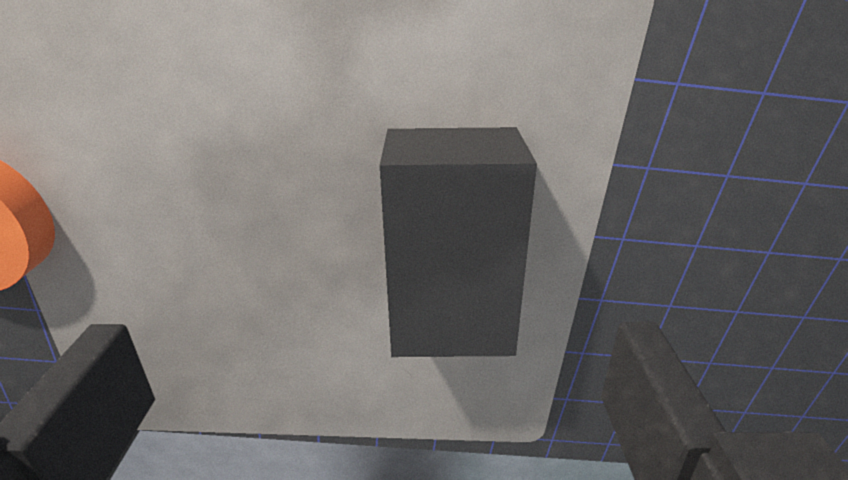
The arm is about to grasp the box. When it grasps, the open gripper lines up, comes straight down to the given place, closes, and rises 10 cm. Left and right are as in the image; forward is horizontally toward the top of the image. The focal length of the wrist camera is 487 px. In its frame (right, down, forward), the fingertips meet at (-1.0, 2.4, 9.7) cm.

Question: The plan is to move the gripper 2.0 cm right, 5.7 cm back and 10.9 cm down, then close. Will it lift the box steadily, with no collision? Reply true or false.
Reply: true
